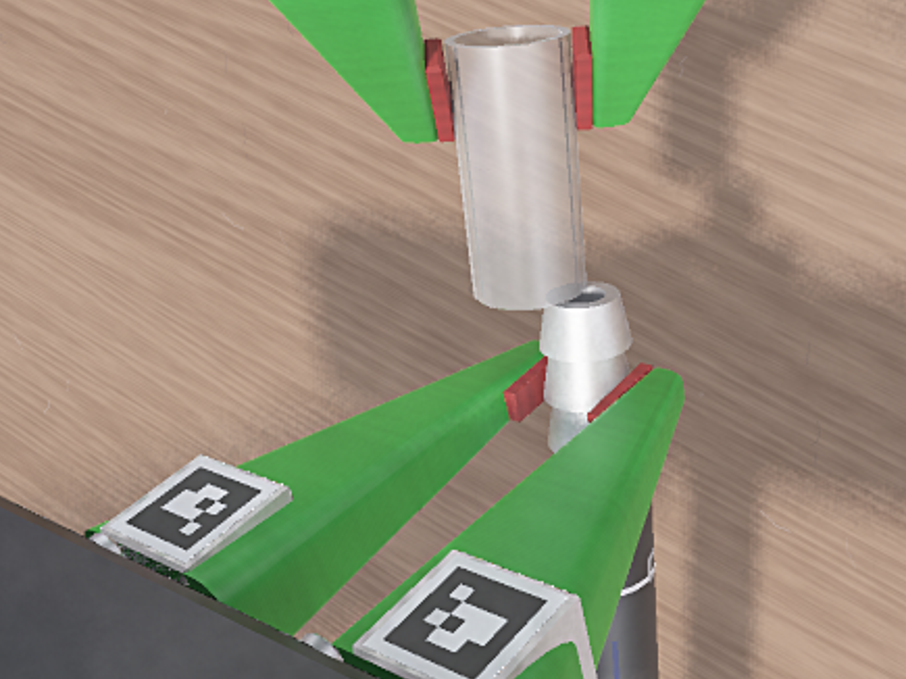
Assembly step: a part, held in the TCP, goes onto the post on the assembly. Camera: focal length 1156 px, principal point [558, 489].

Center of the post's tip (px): [582, 294]
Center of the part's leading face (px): [530, 290]
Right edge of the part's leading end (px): [586, 285]
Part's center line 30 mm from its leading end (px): [509, 60]
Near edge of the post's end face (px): [584, 308]
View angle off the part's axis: 70°
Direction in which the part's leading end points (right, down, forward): [0.07, 0.86, 0.50]
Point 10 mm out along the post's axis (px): [577, 222]
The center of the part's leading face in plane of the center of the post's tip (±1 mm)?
Yes
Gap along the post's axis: 0 mm
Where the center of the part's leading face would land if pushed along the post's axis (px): [530, 291]
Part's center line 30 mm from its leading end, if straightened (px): [509, 60]
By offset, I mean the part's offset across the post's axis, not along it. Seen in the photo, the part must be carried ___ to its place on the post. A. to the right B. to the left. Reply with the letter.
A
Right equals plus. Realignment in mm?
7 mm
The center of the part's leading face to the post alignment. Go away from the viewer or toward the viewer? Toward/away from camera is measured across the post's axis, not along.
Toward
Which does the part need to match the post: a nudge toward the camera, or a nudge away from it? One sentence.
It needs a nudge toward the camera.
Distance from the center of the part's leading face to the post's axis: 8 mm
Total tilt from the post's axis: 0°
